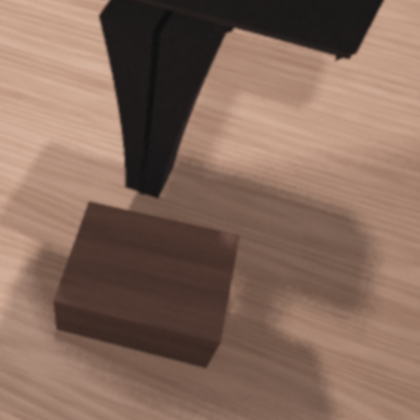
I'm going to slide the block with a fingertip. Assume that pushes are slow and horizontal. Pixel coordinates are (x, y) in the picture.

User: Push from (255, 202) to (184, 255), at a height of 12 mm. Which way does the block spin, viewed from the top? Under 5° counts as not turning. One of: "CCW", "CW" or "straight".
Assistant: CW
